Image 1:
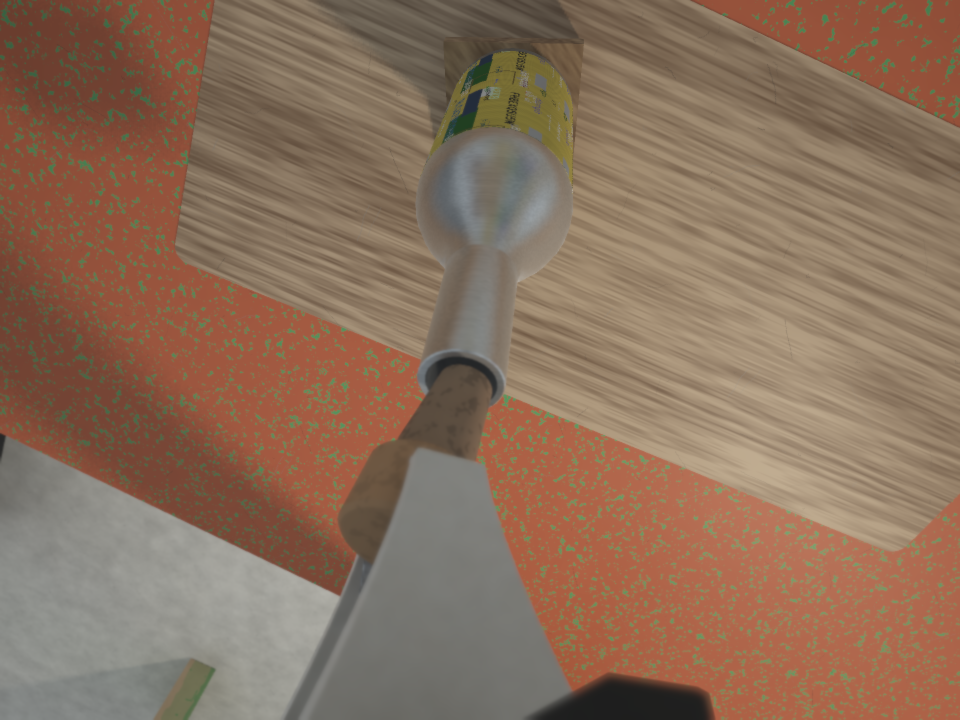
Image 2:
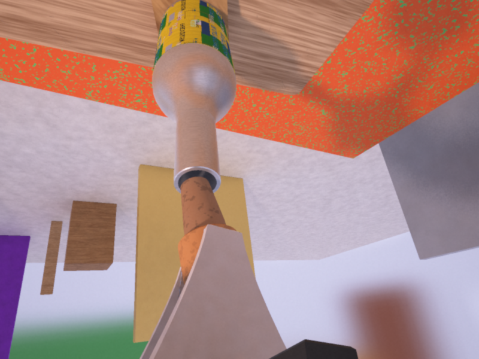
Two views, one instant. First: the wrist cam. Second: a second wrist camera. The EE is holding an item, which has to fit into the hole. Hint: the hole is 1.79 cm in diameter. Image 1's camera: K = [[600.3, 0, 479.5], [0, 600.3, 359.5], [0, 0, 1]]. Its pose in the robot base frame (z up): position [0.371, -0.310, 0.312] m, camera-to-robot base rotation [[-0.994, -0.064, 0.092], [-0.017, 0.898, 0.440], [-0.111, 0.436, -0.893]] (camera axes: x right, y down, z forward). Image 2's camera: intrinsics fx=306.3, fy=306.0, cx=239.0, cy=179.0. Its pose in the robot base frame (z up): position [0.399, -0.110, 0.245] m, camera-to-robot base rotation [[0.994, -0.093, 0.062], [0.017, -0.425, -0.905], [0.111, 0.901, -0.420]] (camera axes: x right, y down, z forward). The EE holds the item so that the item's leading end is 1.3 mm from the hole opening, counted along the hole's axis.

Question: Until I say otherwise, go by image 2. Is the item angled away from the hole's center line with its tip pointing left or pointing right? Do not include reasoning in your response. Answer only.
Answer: Left
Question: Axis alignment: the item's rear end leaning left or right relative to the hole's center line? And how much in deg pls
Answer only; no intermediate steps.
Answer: Right, 10°
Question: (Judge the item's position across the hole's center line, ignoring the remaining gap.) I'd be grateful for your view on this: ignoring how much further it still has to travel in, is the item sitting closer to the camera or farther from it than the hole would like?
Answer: farther
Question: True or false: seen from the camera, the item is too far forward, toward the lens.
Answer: False
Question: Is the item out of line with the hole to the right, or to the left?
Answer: left
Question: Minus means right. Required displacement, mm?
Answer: -1.1 mm
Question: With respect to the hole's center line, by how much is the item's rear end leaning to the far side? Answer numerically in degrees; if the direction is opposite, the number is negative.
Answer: 2
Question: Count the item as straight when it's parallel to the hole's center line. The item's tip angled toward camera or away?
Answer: toward
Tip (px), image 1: (465, 386)
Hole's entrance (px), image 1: (461, 383)
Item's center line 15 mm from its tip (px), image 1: (445, 430)
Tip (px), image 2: (195, 186)
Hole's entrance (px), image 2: (197, 183)
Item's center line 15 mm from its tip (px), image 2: (201, 212)
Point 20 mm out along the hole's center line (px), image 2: (198, 218)
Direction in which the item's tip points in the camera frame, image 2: [-0.27, -0.74, 0.62]
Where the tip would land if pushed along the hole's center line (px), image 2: (195, 184)
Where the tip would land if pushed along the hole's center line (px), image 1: (465, 382)
